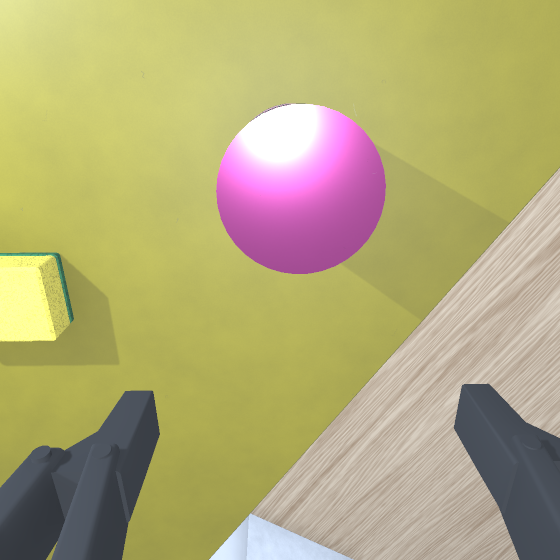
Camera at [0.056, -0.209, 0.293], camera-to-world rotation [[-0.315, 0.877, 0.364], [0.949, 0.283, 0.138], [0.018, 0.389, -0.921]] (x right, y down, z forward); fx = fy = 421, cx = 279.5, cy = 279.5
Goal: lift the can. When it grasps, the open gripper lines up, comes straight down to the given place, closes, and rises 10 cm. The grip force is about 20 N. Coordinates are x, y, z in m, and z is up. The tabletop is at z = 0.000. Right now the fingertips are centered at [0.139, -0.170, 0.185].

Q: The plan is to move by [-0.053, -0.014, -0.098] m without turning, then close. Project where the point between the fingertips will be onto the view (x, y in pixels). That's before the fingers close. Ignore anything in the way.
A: [302, 183]

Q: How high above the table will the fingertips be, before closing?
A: 0.087 m

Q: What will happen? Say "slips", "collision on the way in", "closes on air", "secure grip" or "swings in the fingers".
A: secure grip
